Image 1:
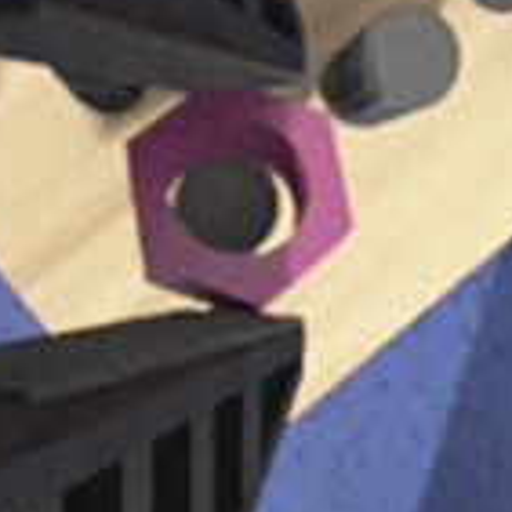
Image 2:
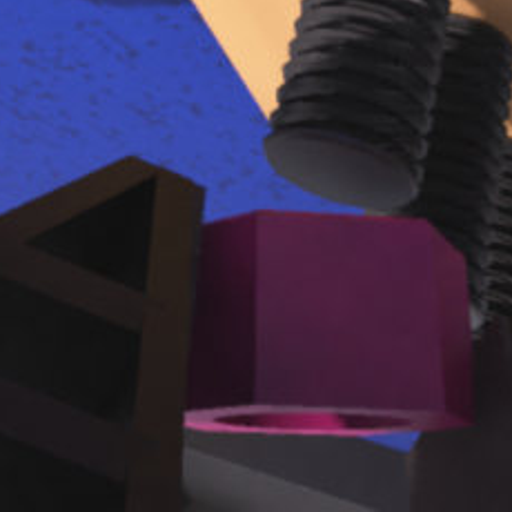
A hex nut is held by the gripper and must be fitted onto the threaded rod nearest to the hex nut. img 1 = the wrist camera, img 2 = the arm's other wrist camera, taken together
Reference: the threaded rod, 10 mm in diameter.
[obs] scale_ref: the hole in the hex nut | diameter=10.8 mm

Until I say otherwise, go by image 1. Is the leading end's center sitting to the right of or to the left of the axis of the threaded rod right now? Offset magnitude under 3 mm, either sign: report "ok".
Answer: ok

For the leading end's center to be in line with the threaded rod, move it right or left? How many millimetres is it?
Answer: 0 mm

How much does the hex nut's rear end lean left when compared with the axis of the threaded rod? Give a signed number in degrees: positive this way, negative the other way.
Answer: -1

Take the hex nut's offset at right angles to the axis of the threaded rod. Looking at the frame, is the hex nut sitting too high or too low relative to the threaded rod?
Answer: Too low

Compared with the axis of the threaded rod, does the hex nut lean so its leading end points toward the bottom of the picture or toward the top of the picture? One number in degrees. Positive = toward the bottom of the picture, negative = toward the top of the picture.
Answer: 16
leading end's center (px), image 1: [230, 214]
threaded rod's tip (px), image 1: [228, 205]
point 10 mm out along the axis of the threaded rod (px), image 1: [237, 205]
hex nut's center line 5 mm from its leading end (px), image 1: [235, 198]
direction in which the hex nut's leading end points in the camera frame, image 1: [-0.10, 0.28, 0.96]
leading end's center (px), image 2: [310, 243]
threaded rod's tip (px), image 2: [338, 175]
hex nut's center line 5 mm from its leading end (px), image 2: [312, 344]
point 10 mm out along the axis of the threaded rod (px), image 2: [298, 358]
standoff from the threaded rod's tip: 4 mm
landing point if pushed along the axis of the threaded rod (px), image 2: [327, 169]
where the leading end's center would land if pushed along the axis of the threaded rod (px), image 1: [226, 213]

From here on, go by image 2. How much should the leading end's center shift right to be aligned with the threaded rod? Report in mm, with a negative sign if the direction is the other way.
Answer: 1

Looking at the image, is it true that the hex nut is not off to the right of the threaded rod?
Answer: Yes
